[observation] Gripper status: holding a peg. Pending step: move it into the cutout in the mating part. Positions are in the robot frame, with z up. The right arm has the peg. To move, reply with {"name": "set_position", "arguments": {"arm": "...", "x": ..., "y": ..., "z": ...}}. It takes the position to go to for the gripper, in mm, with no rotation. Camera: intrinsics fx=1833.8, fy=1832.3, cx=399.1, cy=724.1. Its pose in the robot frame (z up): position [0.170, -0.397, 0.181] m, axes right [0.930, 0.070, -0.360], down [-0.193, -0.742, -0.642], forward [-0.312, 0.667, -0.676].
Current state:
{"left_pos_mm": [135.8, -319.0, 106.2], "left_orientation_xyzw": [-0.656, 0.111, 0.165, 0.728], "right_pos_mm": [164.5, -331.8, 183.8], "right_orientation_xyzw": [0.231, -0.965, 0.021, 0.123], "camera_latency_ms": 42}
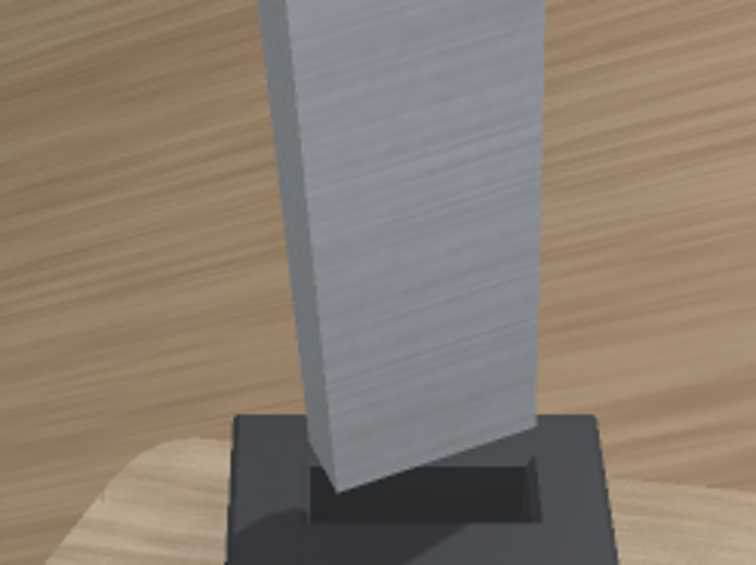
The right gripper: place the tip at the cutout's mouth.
{"name": "set_position", "arguments": {"arm": "right", "x": 163.1, "y": -331.6, "z": 180.4}}
